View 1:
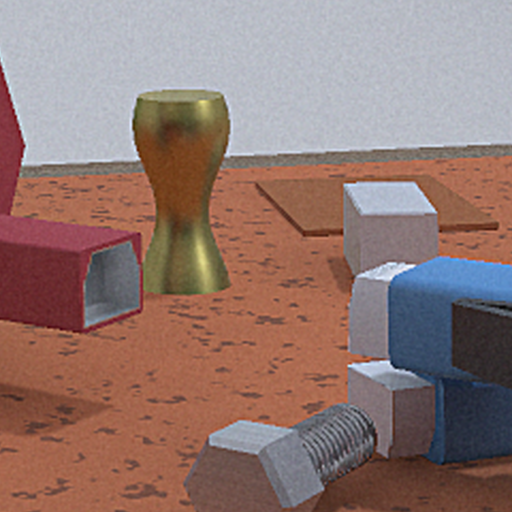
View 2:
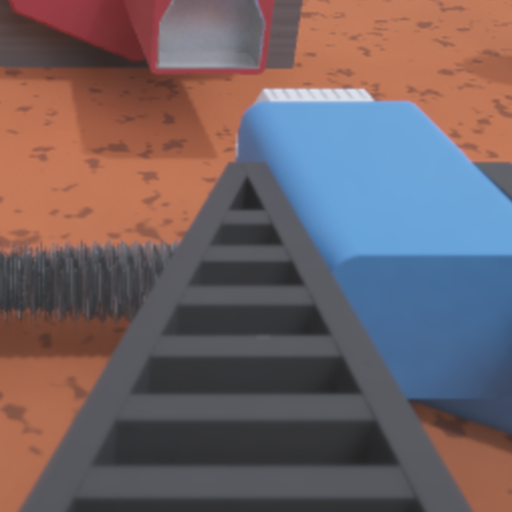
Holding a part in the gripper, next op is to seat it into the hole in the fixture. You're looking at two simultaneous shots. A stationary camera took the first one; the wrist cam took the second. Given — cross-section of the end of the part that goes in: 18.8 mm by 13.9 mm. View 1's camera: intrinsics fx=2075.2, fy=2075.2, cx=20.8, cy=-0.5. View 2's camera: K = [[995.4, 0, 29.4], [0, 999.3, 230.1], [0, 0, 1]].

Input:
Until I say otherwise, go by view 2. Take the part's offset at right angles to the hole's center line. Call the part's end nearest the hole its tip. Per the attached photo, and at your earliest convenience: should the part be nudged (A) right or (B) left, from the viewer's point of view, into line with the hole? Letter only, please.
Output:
B
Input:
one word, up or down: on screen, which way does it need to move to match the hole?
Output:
down
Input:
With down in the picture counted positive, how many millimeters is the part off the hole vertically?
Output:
-2.7 mm
